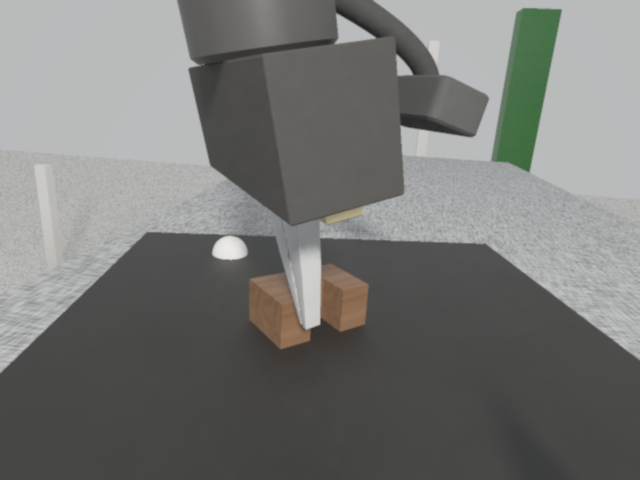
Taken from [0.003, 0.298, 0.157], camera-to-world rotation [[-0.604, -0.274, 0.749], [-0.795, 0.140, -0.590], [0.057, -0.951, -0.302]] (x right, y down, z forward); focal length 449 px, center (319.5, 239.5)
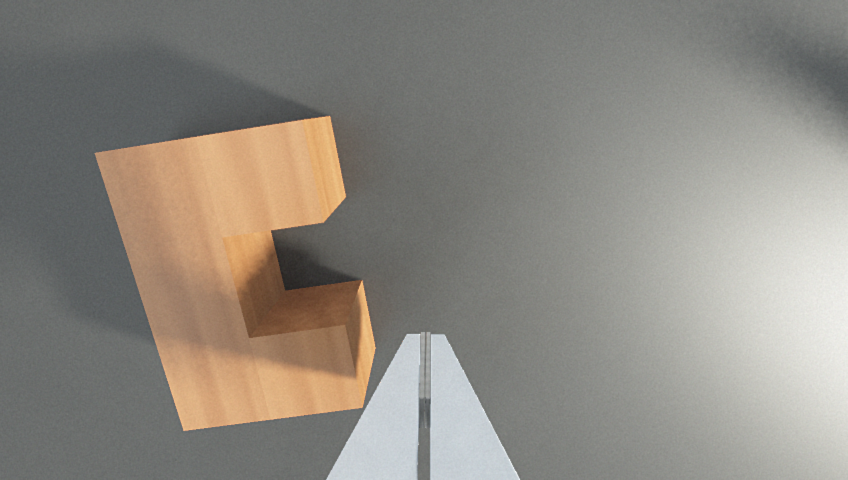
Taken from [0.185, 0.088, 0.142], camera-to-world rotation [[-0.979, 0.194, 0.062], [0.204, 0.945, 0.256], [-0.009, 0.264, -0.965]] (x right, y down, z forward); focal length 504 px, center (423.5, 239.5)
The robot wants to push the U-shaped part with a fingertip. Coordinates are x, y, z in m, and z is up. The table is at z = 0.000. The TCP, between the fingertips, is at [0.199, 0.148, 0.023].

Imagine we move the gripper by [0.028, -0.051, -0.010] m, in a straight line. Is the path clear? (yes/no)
no

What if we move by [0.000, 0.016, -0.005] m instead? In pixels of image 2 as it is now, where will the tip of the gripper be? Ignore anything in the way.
[437, 389]

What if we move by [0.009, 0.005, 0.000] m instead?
[395, 369]
